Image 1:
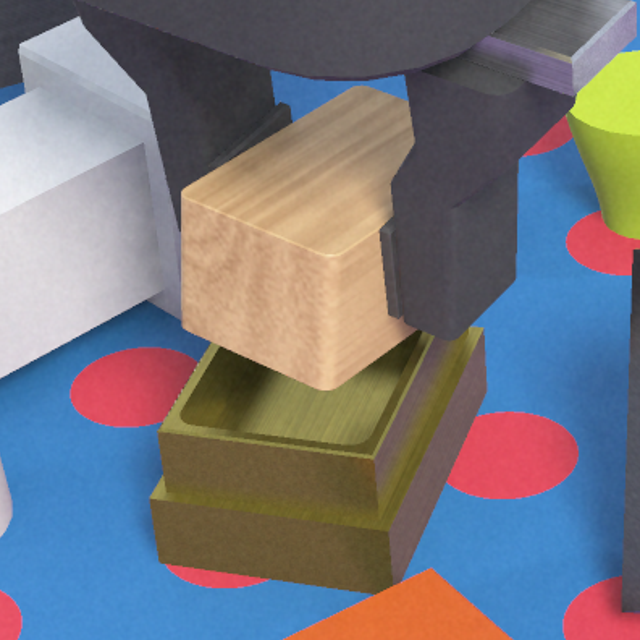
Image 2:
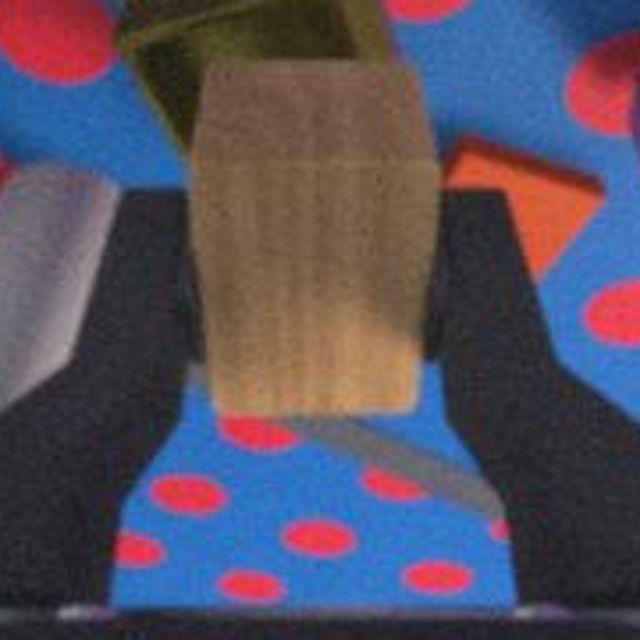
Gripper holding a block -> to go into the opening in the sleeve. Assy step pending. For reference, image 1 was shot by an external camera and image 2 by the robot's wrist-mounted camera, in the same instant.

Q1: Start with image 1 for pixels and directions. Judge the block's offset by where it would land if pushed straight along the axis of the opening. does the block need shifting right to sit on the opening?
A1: no
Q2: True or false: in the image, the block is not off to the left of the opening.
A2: True
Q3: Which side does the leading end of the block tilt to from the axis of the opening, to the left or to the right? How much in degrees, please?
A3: 6° left
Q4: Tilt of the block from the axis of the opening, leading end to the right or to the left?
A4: Left
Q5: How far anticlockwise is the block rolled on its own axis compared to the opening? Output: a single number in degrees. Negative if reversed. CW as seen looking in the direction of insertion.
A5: -19
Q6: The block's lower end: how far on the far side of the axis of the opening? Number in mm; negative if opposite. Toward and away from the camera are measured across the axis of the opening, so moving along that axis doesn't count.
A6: -3
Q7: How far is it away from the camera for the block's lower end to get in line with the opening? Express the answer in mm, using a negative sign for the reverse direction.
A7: 3
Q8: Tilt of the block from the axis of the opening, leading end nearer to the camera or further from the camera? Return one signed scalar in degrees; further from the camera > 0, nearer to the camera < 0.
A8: -1
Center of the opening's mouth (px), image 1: (316, 347)
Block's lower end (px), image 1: (341, 297)
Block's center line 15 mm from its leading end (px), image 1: (345, 210)
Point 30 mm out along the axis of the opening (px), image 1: (299, 179)
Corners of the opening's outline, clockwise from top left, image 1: (272, 258), (449, 277), (364, 447), (173, 422)
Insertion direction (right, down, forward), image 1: [0.09, 0.79, 0.60]
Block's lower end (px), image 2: (311, 189)
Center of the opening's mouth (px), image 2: (279, 141)
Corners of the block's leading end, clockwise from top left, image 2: (203, 60), (418, 58), (399, 295), (223, 297)
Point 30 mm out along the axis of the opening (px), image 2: (258, 292)
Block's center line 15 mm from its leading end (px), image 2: (313, 262)
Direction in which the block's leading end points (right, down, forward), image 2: [-0.02, -0.57, 0.82]
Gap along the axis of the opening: 11 mm
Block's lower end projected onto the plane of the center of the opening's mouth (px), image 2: (315, 141)
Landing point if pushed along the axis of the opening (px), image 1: (347, 357)
